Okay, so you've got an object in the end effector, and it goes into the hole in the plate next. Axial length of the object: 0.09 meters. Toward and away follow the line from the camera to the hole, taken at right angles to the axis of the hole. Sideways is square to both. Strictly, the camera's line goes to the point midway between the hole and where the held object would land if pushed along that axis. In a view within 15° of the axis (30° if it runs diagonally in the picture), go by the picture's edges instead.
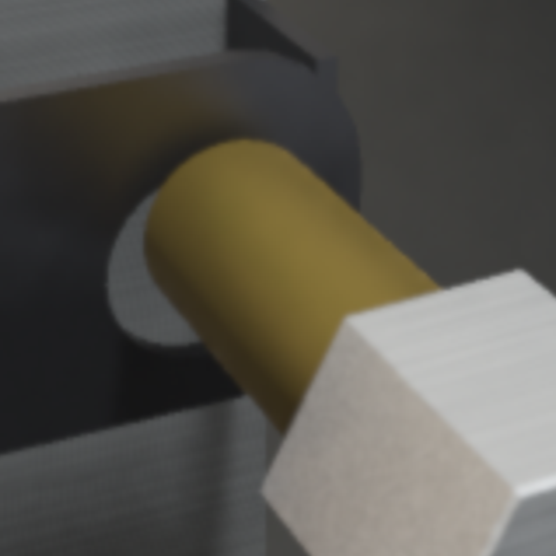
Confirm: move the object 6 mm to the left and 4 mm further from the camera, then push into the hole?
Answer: Yes. It's already straight, so go ahead.
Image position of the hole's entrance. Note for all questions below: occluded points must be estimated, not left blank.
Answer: (205,264)
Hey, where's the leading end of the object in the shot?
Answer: (226,223)
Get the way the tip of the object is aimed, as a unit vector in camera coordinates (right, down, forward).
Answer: [-0.40, -0.40, 0.83]
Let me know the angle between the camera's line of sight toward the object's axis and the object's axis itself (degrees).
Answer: 35°
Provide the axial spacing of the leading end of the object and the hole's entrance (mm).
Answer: 2 mm
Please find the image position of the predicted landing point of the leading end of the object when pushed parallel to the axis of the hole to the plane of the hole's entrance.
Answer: (219,215)
